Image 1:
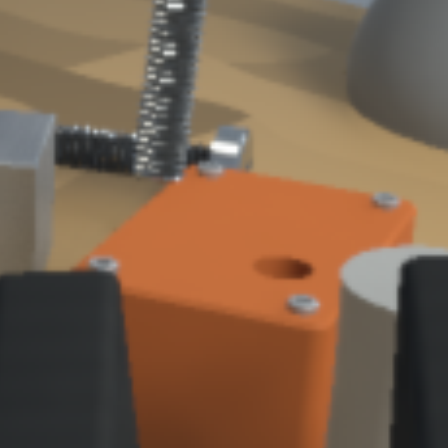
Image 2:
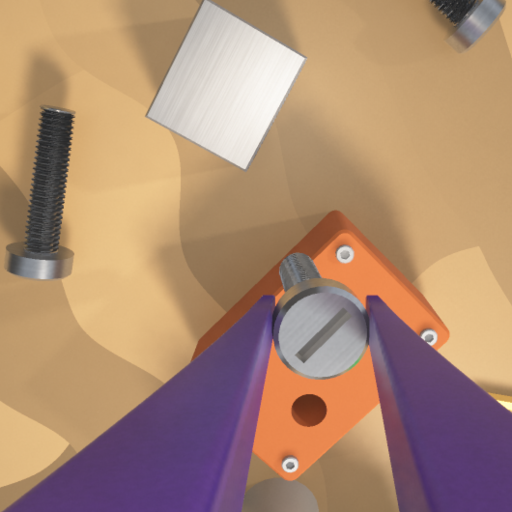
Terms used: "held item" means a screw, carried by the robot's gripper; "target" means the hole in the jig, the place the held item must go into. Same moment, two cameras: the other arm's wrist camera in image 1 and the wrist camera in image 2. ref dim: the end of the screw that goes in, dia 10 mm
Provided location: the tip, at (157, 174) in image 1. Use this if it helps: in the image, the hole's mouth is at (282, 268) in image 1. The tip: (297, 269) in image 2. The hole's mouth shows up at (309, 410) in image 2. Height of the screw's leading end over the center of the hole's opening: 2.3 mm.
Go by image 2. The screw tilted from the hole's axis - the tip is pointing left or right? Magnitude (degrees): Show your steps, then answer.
Tip at (297, 269)
30 mm back along its center line: (310, 303)
If it were straight, that would be at (299, 304)
The difference has a component of 11.2 px right
At about 4.52 px/mm, that's 11.2 / 4.52 = 2.5 mm
Its rear end leans asin(2.5 / 30) = 5° that way, so its tip points left
Answer: Left, 5°
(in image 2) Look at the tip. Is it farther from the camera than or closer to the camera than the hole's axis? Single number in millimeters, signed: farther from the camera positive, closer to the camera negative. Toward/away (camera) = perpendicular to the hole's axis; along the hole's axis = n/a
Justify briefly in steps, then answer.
Image 2: tip at (297, 269), hole at (309, 410)
Image 1: tip at (157, 174), hole at (282, 268)
Let g be the gap along the axis, d the offset away from image 2's camera, and s the offset to the right in image 2
s ≈ -0.4 mm
In image 2 it looks -36.7 mm out along the axis: 0.47 g + 0.88 d = -36.7
In image 1 it looks 14.6 mm out along the axis: 0.93 g - 0.29 d + 0.2 s = 14.6
Solving: g = 2.4 mm, d = -43.0 mm
Answer: -43.0
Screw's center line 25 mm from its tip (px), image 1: (175, 35)
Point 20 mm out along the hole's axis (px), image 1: (294, 150)
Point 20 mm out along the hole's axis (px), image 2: (311, 448)
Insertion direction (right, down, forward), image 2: [-0.05, -0.22, 0.97]
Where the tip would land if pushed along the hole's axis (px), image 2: (297, 267)
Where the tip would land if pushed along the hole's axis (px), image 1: (156, 186)
